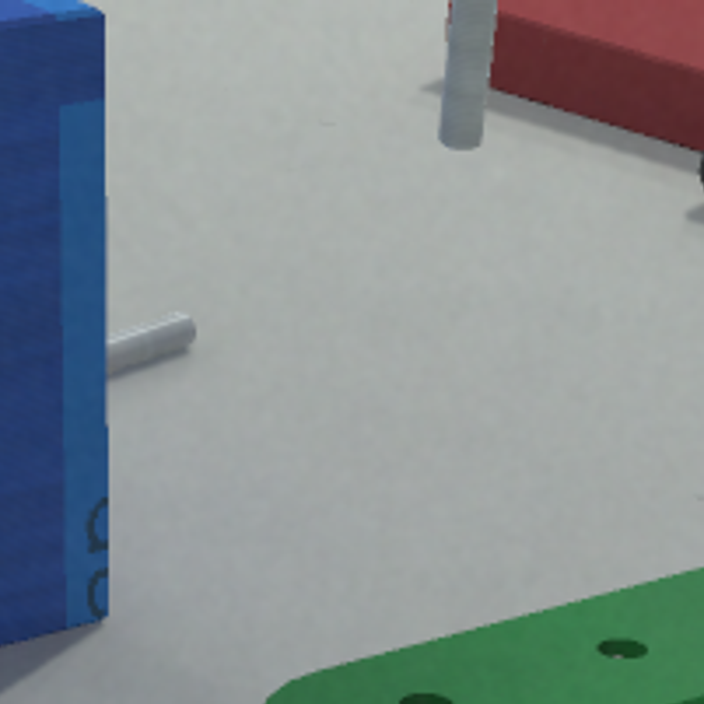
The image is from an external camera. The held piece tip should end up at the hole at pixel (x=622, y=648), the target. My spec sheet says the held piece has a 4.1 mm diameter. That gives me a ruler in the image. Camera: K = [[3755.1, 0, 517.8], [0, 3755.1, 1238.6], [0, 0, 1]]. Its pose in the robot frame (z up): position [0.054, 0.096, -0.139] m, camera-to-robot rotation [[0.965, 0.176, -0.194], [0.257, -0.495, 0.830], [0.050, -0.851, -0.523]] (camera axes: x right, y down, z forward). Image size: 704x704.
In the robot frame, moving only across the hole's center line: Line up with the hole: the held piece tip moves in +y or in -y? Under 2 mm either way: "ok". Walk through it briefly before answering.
Move right ≈ 17.8 mm, along [0.97, 0.23, 0.00]
Move away from the camera ≈ -16.5 mm, along [-0.23, 0.97, 0.00]
y: 17.8 × 0.23 + -16.5 × 0.97 = -11.9 mm
Answer: -y
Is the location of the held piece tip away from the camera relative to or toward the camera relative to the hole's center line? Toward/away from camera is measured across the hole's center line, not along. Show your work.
Tip at (459, 142), hole at (622, 648)
Gap along the axis ≈ 42.3 mm
Pushed straight in, it lands at (441, 573)
Its miss has a component of 64.9 px away from the camera
Scale that way ≈ 3.94 px/mm
Offset = 64.9 / 3.94 = 16.5 mm
Answer: Away
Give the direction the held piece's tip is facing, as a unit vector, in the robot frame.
[-0.10, 0.14, -0.99]
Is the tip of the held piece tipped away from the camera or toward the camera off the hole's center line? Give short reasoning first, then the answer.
If it were straight, the held piece would be seen about 75° from end-on
It's seen about 65° from end-on
Its upper end leans 75 - 65 = 10° toward the camera, so its tip points away from the camera
Answer: Away
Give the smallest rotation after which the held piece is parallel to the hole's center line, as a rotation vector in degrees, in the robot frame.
[-8, -6, 0]
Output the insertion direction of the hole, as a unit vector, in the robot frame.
[0.00, 0.00, -1.00]
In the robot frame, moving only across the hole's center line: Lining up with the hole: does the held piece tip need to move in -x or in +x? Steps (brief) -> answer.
Move right ≈ 17.8 mm, along [0.97, 0.23, 0.00]
Move away from the camera ≈ -16.5 mm, along [-0.23, 0.97, 0.00]
x: 17.8 × 0.97 + -16.5 × -0.23 = 21.1 mm
Answer: +x
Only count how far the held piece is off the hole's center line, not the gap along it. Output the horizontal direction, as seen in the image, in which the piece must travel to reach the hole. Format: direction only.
right
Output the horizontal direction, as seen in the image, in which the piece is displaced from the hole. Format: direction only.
left
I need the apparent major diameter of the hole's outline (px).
52 px
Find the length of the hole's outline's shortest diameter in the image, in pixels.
20 px
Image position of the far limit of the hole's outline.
(622, 638)
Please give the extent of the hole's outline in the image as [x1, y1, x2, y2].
[596, 638, 648, 659]
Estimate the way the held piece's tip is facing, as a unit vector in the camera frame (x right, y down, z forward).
[-0.11, 0.75, 0.65]
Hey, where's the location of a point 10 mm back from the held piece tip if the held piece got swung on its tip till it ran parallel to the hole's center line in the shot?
(464, 32)
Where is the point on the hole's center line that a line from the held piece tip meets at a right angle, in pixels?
(653, 204)
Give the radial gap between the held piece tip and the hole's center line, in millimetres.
24.3 mm
